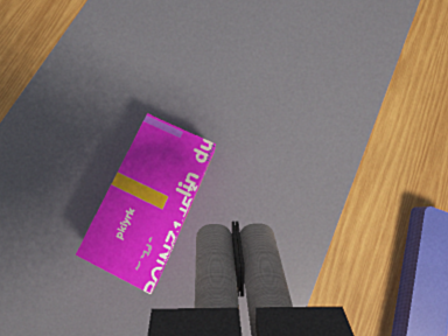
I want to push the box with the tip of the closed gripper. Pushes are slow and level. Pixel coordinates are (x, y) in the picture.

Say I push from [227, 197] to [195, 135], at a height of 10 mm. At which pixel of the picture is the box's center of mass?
[152, 197]

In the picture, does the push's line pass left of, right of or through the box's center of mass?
Right of it

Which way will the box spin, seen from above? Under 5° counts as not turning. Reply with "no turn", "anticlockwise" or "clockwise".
anticlockwise
